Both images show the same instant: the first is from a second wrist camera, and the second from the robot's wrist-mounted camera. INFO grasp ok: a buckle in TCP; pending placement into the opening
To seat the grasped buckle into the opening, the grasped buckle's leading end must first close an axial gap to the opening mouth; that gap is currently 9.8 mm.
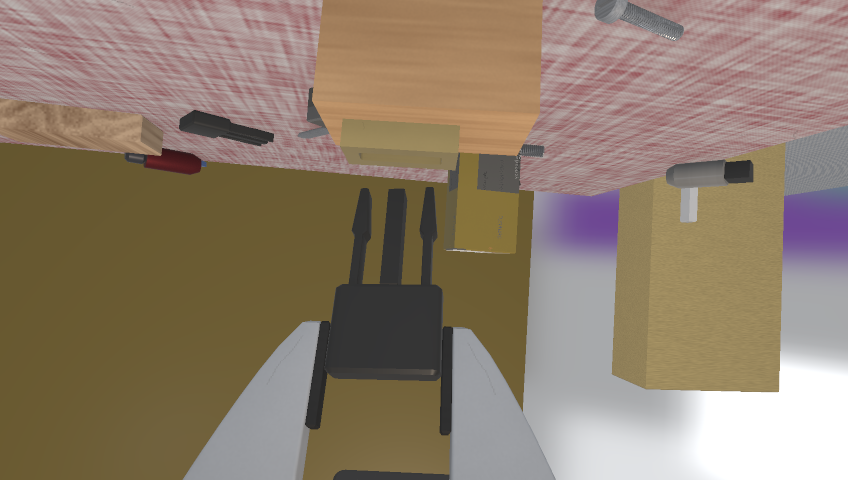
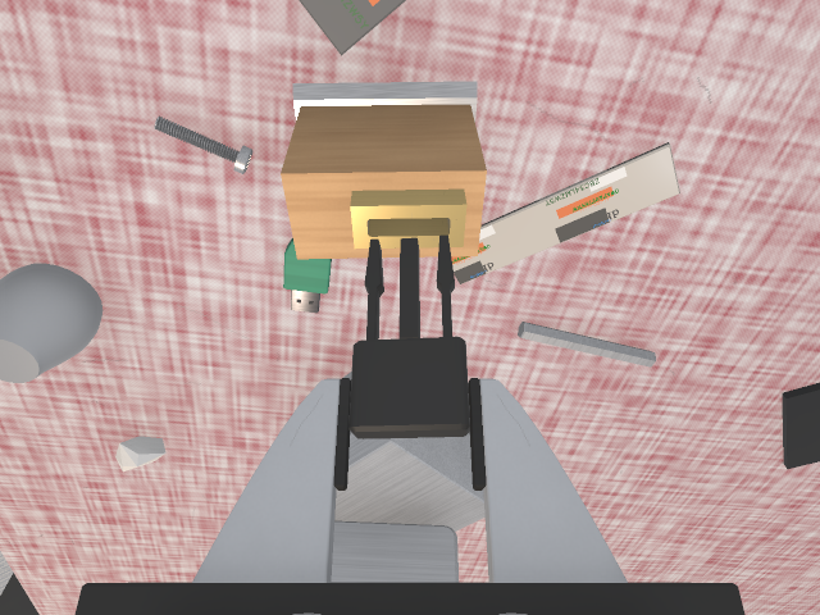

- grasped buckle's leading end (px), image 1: [398, 193]
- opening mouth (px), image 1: [400, 158]
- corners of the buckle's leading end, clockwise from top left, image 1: [360, 188], [433, 187], [435, 198], [364, 199]
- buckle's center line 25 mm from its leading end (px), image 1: [391, 272]
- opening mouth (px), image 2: [408, 227]
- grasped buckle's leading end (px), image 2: [409, 243]
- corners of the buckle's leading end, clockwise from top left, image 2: [370, 239], [448, 234], [449, 246], [373, 251]
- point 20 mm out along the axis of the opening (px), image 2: [410, 272]
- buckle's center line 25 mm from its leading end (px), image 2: [409, 326]
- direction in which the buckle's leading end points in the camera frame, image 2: [0.00, -0.89, 0.46]
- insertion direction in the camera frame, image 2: [-0.02, -0.70, 0.72]
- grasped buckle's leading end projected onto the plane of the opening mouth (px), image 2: [409, 222]
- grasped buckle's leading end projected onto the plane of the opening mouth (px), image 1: [400, 161]

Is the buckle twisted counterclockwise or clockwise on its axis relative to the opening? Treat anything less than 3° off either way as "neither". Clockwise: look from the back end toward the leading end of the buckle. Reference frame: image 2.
counterclockwise

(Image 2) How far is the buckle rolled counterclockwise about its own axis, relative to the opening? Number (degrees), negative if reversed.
6

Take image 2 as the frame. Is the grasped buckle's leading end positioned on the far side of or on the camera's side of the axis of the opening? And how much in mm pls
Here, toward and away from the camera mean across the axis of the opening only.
2 mm to the camera's side

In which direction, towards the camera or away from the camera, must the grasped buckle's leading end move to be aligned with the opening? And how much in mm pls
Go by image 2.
2 mm away

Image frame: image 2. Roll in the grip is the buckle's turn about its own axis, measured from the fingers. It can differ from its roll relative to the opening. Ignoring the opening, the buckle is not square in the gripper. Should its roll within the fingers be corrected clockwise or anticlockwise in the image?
Clockwise

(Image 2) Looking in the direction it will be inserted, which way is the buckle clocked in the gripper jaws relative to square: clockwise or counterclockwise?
Counterclockwise

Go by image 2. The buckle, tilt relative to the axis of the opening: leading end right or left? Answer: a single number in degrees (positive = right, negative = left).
2

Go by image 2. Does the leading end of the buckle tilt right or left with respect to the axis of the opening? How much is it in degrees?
2° right

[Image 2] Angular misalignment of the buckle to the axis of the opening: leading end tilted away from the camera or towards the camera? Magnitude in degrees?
19° towards

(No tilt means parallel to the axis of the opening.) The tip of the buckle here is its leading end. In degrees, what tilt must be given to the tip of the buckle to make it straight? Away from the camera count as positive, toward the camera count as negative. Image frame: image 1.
-19°

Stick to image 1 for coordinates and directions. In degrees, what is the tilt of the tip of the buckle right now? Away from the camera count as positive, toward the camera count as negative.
+19°
